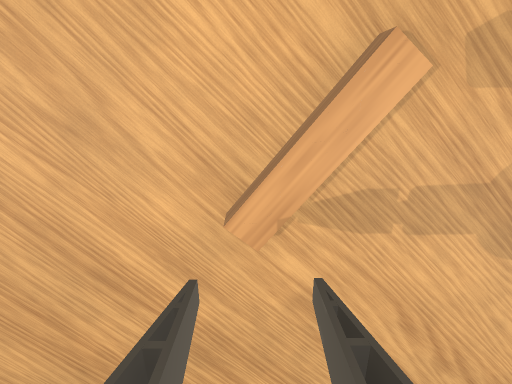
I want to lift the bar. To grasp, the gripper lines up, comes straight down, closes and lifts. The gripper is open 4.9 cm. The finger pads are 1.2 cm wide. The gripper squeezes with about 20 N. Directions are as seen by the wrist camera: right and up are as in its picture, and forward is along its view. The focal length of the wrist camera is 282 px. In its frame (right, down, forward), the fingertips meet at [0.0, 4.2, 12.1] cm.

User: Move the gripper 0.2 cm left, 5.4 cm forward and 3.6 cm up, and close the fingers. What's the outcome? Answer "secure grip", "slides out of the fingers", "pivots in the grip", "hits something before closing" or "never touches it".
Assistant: hits something before closing

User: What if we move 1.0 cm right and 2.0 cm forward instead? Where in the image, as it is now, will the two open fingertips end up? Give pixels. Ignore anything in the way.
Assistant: [226, 277] and [325, 275]

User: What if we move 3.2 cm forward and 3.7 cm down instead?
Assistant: [210, 337] and [301, 336]
